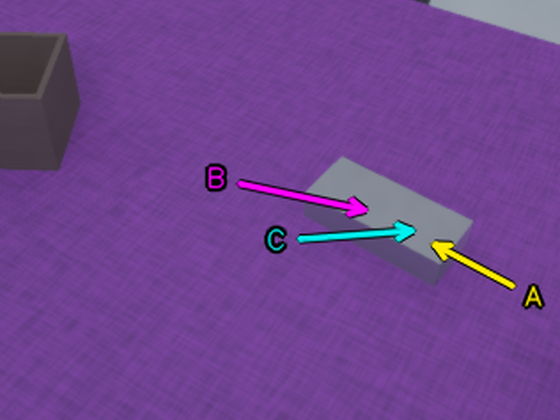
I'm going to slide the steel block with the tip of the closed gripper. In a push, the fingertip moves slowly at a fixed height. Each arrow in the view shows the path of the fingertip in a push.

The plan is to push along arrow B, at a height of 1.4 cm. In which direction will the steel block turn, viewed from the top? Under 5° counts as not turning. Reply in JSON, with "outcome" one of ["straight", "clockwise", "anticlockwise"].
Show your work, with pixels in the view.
The push goes from (240, 183) to (364, 210).
In the view, it goes mostly right.
The center of mass is at (385, 218). Projected to the push's height, it's at (386, 212).
The push's line passes through the center of mass.
Pushing right, through the center of mass, slides it with almost no turn.
Answer: {"outcome": "straight"}
